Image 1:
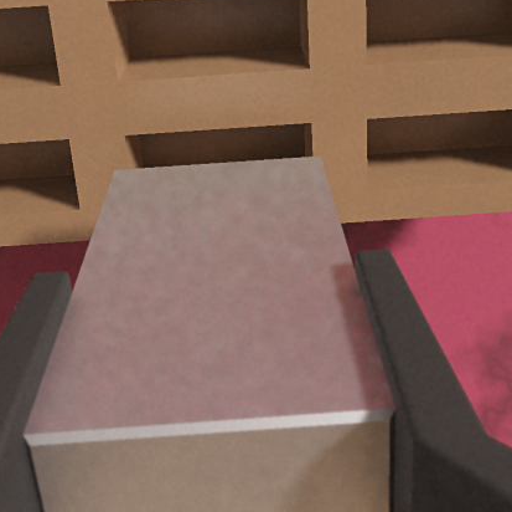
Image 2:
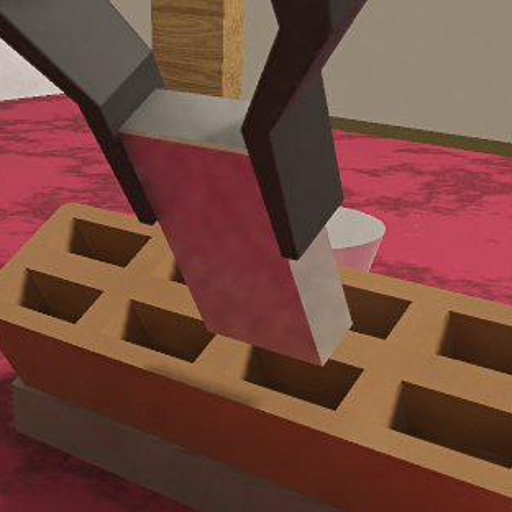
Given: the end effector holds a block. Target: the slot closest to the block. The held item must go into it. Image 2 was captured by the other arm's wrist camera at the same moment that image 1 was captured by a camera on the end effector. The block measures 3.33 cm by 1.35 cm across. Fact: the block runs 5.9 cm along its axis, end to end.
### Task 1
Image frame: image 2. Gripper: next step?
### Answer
It's lined up and straight, so push it straight in.
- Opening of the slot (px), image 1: [221, 165]
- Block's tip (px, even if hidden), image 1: [221, 198]
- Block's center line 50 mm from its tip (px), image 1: [216, 416]
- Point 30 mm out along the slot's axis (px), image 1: [218, 242]
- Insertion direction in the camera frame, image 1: [-0.03, -0.35, 0.94]
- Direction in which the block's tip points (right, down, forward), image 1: [-0.03, -0.37, 0.93]
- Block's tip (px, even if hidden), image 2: [278, 329]
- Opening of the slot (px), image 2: [292, 371]
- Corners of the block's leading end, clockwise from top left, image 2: [239, 297], [349, 327], [322, 365], [212, 331]
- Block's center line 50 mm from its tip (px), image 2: [215, 155]
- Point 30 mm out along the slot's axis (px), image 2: [262, 282]
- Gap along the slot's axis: 15 mm
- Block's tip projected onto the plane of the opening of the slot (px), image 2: [292, 371]
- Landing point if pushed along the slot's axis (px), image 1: [221, 164]

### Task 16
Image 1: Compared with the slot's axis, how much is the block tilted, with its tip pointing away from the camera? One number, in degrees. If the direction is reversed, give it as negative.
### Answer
-1.6

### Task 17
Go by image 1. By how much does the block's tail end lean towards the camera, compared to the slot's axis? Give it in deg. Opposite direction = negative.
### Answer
-1.6
